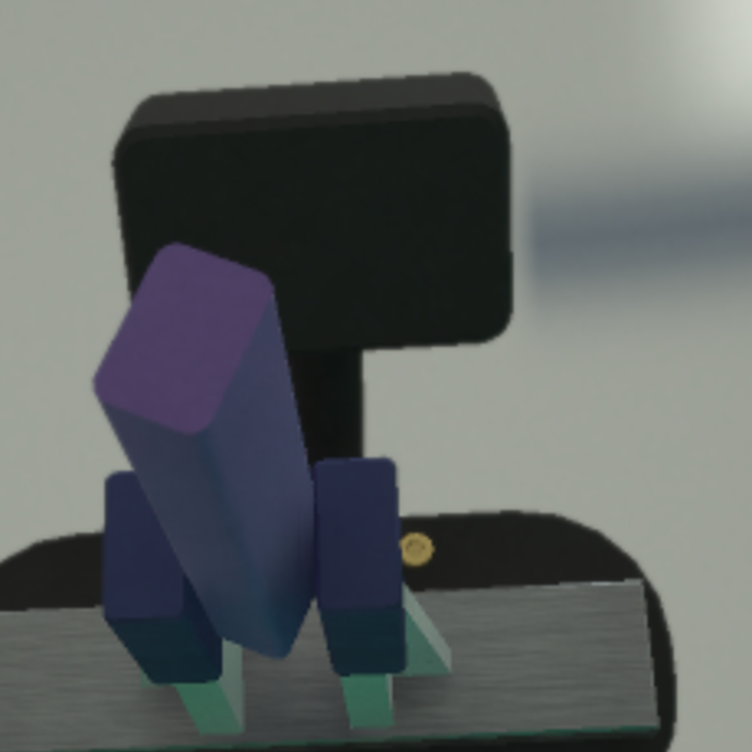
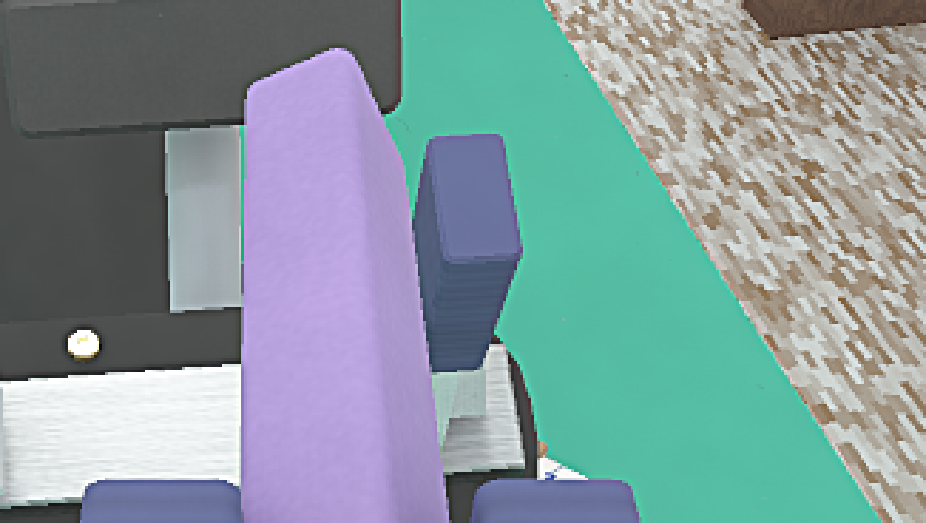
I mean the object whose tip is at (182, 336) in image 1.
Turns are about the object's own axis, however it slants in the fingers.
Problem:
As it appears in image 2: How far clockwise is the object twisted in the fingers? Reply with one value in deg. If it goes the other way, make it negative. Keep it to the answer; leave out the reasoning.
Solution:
-25
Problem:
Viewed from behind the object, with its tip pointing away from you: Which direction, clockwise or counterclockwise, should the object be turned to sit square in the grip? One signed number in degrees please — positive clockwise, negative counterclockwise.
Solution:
25
